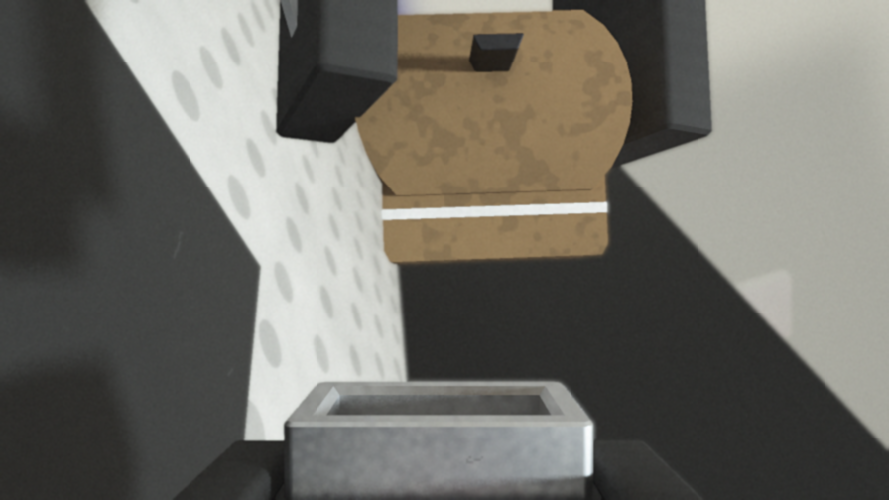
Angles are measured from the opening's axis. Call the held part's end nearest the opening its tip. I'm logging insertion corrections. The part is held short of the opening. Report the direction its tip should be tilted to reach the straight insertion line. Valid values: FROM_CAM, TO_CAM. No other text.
FROM_CAM
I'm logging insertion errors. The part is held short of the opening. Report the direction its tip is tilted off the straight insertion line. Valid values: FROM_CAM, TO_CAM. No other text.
TO_CAM
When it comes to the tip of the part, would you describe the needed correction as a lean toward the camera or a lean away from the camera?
Away
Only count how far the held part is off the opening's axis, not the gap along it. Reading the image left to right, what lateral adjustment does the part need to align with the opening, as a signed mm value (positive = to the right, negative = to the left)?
-6.5 mm
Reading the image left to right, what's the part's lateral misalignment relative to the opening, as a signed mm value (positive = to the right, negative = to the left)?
+6.5 mm
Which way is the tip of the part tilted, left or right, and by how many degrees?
Right, 2 degrees
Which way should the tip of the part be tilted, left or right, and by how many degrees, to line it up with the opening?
Left, 2 degrees
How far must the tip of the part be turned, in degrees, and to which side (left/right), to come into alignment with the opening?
2 degrees, left
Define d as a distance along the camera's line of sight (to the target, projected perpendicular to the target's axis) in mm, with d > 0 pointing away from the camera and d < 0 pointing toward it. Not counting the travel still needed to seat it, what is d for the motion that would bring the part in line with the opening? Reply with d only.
-1.2
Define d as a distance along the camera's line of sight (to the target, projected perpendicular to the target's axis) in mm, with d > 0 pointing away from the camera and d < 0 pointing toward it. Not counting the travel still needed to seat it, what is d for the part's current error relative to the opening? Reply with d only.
1.2
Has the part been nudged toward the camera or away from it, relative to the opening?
Away from it
